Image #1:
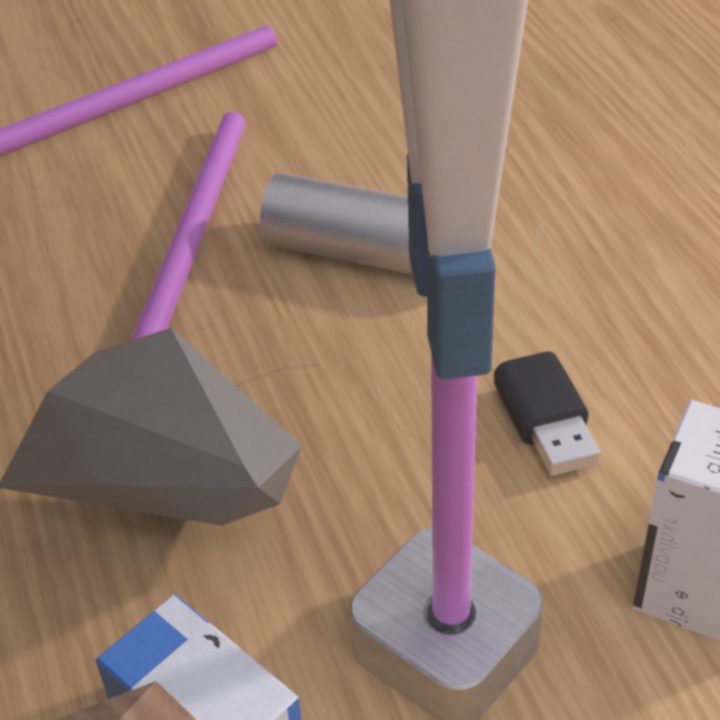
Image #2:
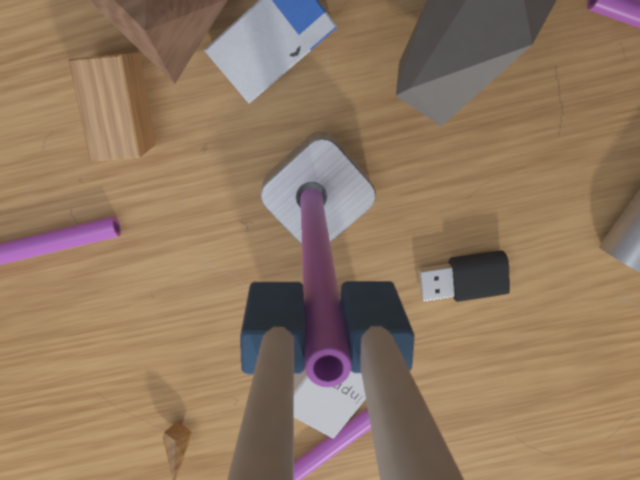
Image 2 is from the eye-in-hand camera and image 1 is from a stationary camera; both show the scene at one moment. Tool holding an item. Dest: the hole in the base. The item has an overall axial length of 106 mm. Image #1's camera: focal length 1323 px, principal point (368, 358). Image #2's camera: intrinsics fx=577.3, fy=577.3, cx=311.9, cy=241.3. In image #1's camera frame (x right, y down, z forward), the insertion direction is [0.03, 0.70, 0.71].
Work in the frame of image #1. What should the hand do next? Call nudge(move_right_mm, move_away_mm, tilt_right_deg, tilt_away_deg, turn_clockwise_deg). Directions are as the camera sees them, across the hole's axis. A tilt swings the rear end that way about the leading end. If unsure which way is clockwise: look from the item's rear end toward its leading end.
nudge(-0.4, 0.0, 0, 0, 0)
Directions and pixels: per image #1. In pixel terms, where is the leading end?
(451, 608)
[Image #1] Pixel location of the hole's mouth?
(449, 612)
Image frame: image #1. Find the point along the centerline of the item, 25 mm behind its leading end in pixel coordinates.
(452, 532)
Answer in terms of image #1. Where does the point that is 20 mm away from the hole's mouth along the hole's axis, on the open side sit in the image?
(450, 552)
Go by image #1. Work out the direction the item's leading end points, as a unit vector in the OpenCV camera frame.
[0.04, 0.70, 0.71]
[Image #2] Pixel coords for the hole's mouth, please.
(311, 197)
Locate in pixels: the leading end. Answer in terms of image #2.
(311, 199)
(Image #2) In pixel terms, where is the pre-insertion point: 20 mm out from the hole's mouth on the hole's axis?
(313, 214)
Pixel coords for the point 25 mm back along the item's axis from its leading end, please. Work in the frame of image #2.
(313, 221)
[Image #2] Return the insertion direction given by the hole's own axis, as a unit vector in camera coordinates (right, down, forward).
[-0.03, -0.33, 0.94]
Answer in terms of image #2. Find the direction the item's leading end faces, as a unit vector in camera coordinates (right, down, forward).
[-0.03, -0.33, 0.94]
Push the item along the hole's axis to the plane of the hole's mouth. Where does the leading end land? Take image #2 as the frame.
(311, 198)
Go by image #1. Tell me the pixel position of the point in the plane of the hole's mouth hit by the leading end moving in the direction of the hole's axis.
(451, 612)
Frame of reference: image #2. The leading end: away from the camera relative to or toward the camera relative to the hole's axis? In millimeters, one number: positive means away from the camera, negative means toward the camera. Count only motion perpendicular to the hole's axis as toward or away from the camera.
+0.4
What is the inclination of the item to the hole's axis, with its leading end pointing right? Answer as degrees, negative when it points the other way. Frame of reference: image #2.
0
